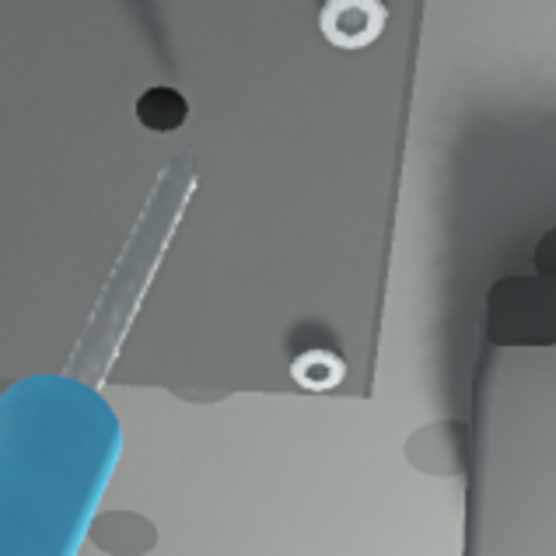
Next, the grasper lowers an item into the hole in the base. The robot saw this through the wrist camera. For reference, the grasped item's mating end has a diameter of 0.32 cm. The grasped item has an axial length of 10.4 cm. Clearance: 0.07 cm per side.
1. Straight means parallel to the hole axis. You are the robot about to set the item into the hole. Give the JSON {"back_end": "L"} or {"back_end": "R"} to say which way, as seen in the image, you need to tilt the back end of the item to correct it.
{"back_end": "R"}
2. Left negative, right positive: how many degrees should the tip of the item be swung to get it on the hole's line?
-8°
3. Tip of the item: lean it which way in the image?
Left
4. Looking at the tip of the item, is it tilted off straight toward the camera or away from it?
Away
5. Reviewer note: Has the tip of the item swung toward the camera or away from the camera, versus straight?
The tip has swung 8° away from the camera.
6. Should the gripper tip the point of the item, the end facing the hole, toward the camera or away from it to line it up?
Toward the camera
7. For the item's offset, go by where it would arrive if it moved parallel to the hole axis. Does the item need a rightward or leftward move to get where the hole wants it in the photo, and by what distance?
Leftward, 3 mm
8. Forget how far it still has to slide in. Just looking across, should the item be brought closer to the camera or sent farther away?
closer
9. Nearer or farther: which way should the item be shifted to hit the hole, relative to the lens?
Nearer
